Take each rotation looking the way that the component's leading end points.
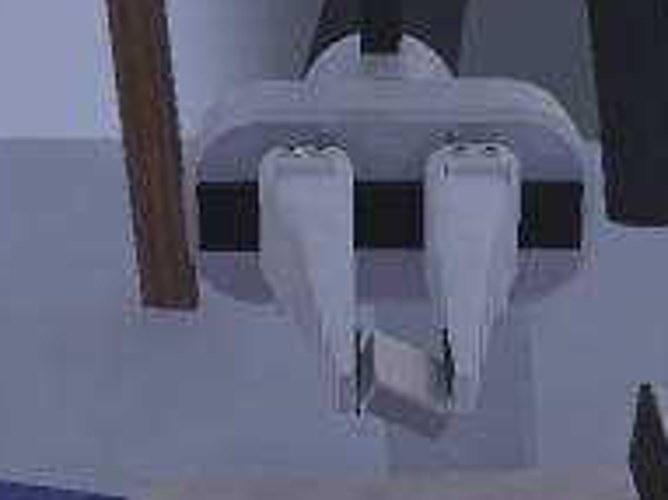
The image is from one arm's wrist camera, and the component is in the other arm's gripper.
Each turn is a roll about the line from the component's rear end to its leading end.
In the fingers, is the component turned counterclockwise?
Yes

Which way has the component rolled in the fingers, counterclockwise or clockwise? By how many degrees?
Counterclockwise, 25.5°
